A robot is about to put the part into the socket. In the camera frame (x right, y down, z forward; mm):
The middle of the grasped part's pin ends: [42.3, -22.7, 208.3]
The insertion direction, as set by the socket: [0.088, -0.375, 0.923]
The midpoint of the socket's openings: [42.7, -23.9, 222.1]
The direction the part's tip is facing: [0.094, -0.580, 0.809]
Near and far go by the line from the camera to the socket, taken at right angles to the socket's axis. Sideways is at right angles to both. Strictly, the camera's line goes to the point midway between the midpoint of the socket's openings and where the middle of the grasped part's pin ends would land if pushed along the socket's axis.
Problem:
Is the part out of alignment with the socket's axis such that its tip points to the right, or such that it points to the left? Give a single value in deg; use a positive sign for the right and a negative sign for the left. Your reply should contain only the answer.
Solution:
5

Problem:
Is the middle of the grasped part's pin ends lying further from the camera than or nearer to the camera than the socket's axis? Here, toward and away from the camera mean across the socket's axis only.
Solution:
nearer

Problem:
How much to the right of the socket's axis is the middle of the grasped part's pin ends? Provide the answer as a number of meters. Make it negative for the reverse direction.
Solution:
0.002

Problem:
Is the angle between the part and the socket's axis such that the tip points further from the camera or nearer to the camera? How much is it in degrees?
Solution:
nearer, 12°
